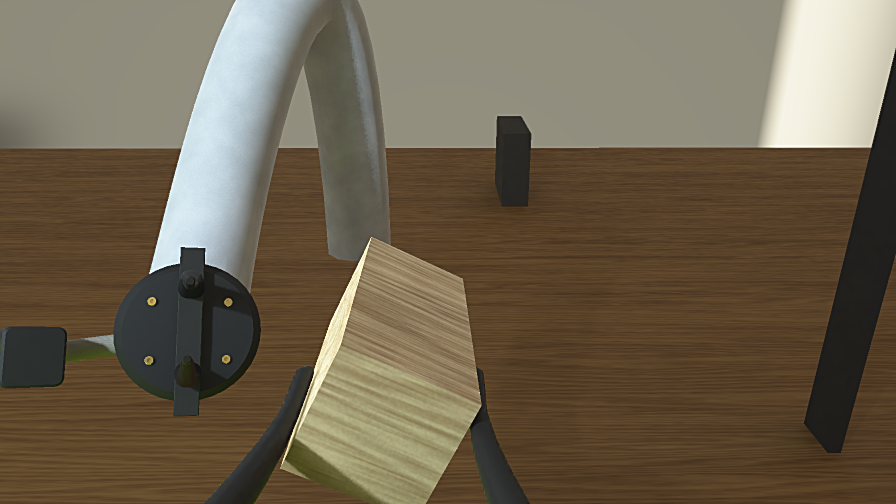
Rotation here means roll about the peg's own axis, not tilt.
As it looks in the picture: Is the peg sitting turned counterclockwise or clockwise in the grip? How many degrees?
Clockwise, 26 degrees
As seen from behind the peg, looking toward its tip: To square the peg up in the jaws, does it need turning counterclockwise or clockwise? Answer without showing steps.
Counterclockwise
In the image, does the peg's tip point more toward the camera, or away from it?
Away
